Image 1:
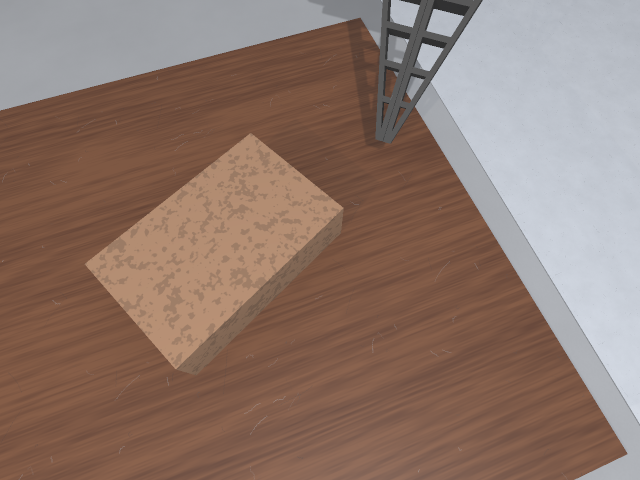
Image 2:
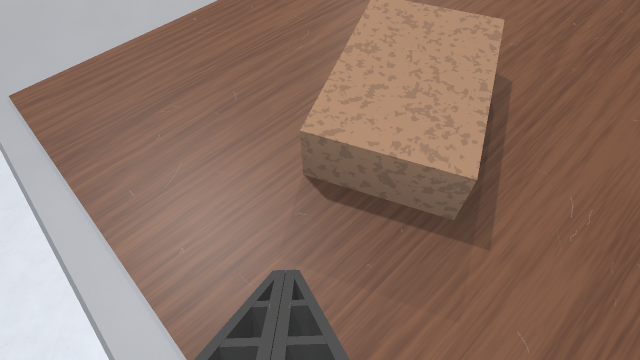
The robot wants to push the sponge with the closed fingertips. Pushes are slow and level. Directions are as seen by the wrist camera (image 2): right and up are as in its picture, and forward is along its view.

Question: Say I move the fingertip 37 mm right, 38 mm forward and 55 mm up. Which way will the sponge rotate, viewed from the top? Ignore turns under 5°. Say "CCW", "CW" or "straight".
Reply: straight

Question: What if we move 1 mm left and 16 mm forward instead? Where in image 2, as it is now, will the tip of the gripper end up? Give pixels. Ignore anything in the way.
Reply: (287, 269)
